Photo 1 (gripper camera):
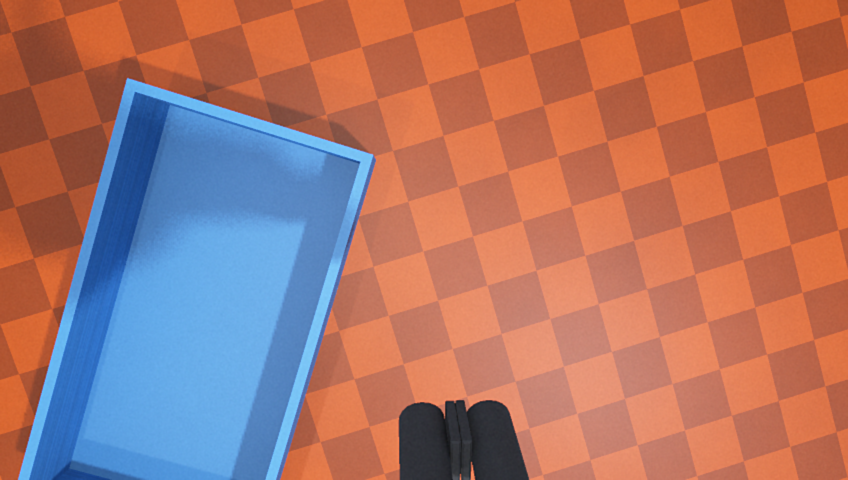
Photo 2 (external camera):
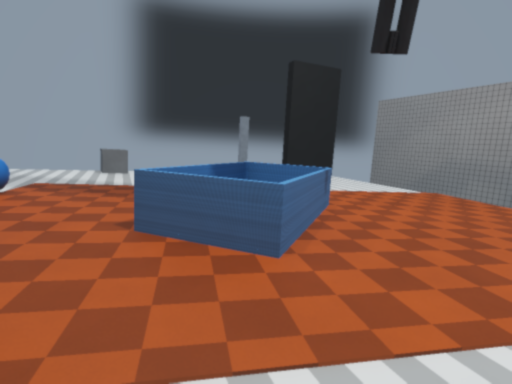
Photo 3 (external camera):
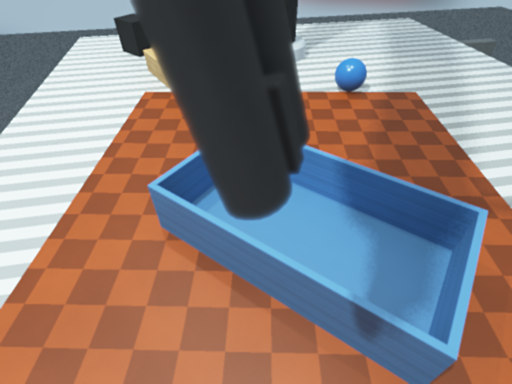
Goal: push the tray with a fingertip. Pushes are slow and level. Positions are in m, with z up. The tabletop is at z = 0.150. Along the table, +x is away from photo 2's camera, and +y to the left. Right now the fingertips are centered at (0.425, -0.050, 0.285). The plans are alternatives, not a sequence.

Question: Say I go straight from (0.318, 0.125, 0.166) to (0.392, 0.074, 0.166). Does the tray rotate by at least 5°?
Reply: No.

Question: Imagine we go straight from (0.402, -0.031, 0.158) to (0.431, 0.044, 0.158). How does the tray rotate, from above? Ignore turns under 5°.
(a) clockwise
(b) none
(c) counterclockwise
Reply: b

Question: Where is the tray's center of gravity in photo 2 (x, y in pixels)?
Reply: (256, 199)

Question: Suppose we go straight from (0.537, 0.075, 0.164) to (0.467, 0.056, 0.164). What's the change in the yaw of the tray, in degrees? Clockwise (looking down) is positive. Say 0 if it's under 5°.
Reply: 18

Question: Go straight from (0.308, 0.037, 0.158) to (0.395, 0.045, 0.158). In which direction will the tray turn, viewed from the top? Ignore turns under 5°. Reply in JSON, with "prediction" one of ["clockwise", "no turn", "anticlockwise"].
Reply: {"prediction": "no turn"}

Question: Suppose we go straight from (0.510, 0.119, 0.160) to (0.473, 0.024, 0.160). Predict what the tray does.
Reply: It slides, and turns clockwise by about 30° (seen from above).

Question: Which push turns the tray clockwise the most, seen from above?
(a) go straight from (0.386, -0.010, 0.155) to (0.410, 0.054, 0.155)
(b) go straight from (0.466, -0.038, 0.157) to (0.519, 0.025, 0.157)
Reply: (a)

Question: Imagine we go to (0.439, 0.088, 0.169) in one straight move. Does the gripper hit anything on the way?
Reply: Yes.

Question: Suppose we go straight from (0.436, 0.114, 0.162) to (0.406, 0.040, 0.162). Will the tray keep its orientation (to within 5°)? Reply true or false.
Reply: false

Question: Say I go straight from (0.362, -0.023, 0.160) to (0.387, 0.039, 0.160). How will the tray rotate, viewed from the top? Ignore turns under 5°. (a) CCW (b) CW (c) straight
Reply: b

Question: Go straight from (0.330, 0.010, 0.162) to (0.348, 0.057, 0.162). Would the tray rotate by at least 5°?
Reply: Yes.

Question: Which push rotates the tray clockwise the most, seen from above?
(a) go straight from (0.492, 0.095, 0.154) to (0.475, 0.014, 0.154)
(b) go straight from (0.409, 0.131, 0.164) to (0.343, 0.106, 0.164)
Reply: (a)

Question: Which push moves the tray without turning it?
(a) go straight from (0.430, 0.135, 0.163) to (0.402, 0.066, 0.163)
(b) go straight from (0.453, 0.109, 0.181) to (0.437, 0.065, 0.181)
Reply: (b)
